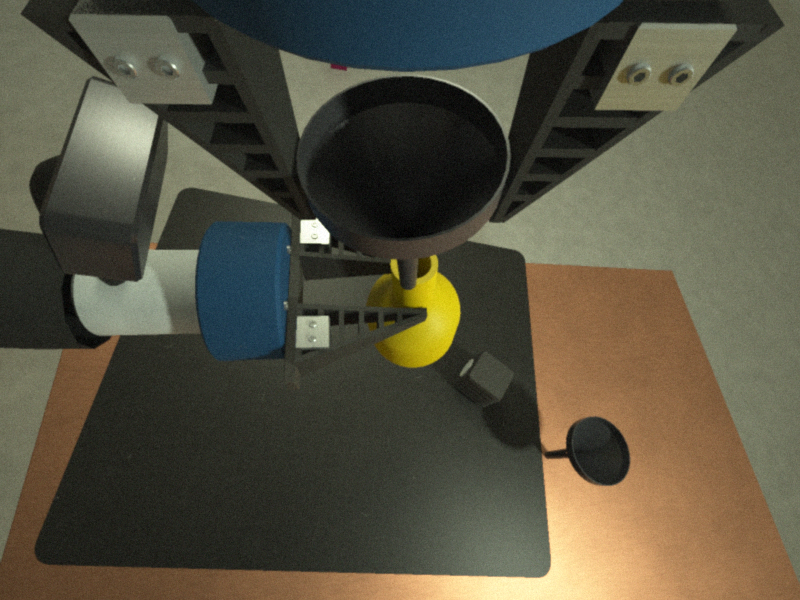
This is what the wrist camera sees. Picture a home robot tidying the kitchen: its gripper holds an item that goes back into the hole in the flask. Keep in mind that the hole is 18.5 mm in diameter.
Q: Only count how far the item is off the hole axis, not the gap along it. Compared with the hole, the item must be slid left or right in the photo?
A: Right
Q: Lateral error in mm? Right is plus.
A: -3 mm
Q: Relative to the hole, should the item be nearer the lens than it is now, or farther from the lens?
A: Farther
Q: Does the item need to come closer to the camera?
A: No.
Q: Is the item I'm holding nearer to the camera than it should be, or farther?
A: It's nearer than it should be.
